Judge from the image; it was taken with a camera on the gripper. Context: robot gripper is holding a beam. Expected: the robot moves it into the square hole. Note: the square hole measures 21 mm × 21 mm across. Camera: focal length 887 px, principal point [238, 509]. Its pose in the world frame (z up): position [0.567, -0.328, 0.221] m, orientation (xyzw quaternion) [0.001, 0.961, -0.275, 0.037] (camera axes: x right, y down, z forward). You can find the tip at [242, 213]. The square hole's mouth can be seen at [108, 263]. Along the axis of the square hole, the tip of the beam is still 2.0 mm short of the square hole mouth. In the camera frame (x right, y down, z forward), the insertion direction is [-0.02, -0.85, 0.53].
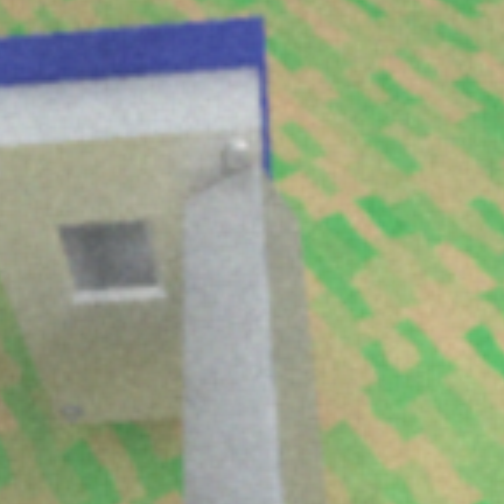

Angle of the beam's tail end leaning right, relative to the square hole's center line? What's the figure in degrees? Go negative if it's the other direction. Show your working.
Tip at [242, 213]
50 mm back along its center line: [250, 384]
If it were straight, that would be at [246, 383]
The difference has a component of 4.2 px right
At about 5.02 px/mm, that's 4.2 / 5.02 = 0.8 mm
Its tail end leans asin(0.8 / 50) = 1° that way, so its tip points left
Answer: 1
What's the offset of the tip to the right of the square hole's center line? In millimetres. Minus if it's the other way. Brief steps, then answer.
Tip at [242, 213], square hole at [108, 263]
Gap along the axis ≈ 2.0 mm
Pushed straight in, it lands at [242, 207]
Its miss has a component of 131.5 px right
Scale that way ≈ 4.24 px/mm
Offset = 131.5 / 4.24 = 31.0 mm
Answer: 31.0
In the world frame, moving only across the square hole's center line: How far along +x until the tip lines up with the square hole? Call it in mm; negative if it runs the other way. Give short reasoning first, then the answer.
Move right ≈ -31.0 mm, along [-0.99, -0.03, -0.16]
Move to the far side ≈ 18.9 mm, along [0.16, 0.01, -0.99]
x: -31.0 × -0.99 + 18.9 × 0.16 = 33.7 mm
Answer: 33.7
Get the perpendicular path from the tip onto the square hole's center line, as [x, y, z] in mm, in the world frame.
[33.6, 1.2, -13.7]
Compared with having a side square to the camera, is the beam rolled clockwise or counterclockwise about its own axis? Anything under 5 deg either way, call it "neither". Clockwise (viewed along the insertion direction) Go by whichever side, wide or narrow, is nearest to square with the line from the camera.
Counterclockwise
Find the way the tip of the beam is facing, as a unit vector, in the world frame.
[0.05, -1.00, 0.01]
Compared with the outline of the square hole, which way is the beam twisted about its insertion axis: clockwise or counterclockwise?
It's twisted counterclockwise.
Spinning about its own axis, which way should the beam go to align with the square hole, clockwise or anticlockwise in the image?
It should go clockwise.
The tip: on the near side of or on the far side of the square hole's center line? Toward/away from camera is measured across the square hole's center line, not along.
Near side
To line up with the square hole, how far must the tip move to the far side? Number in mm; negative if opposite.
18.9
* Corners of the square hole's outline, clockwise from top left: [55, 231], [144, 225], [157, 292], [76, 297]
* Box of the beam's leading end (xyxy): [181, 161, 301, 260]
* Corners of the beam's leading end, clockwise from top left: [181, 203], [257, 161], [301, 223], [228, 260]
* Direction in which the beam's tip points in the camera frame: [-0.03, -0.85, 0.52]
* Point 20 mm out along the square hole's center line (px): [103, 323]
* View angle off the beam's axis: 40 deg
